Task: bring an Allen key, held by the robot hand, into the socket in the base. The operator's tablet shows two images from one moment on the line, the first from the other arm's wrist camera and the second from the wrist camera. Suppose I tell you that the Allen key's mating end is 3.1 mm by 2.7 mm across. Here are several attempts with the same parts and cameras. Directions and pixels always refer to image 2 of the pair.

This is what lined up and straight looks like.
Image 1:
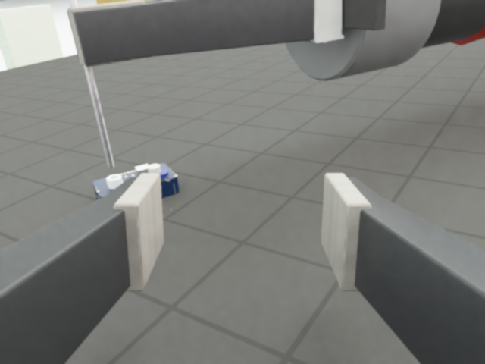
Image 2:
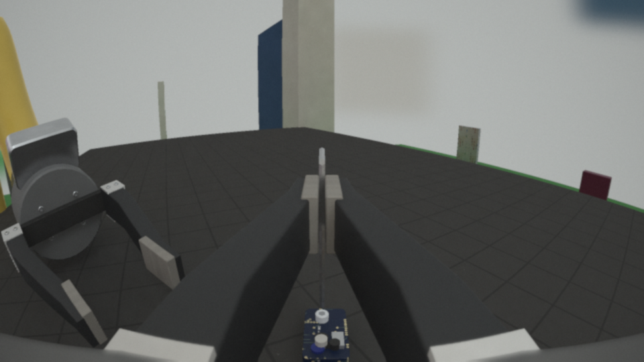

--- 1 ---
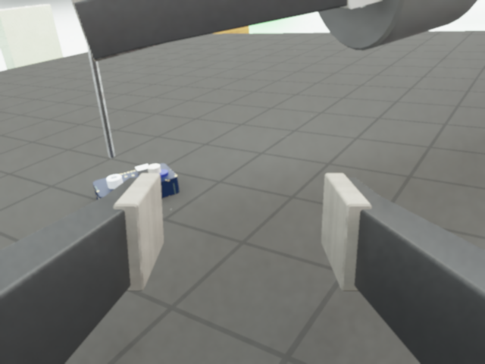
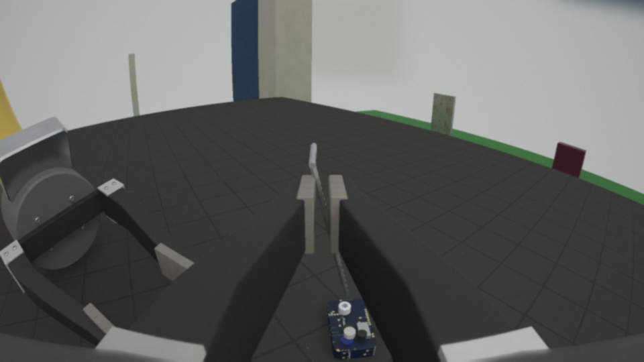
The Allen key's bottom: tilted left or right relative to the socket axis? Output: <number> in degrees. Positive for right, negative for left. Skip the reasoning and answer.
13
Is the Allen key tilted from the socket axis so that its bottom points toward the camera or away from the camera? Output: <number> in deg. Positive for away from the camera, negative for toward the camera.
3
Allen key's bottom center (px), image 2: x=346, y=294
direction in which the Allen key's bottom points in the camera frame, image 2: [0.23, 0.89, 0.39]

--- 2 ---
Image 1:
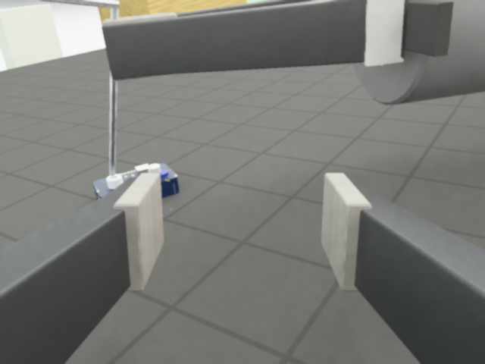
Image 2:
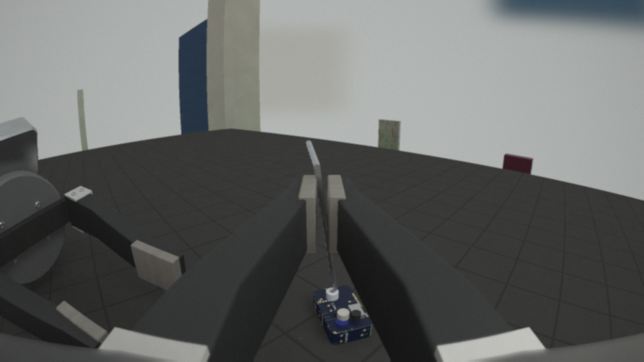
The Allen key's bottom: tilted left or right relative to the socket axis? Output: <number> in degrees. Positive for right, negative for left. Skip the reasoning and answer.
7
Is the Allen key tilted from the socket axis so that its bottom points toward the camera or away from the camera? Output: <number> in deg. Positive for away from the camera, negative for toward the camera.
13
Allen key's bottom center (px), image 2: x=335, y=289
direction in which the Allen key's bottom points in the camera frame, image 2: [0.12, 0.87, 0.48]
